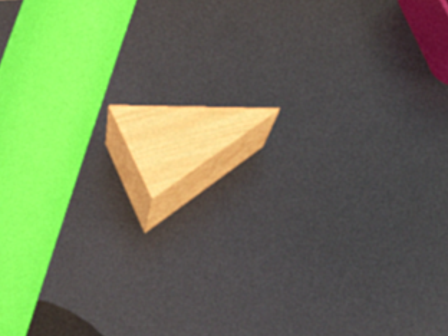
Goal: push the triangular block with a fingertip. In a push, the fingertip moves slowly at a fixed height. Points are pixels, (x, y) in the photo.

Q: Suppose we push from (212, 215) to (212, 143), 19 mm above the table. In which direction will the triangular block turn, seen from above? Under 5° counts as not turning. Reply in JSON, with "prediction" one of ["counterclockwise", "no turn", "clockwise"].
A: {"prediction": "counterclockwise"}

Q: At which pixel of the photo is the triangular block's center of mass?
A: (176, 154)

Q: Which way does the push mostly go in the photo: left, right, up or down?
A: up
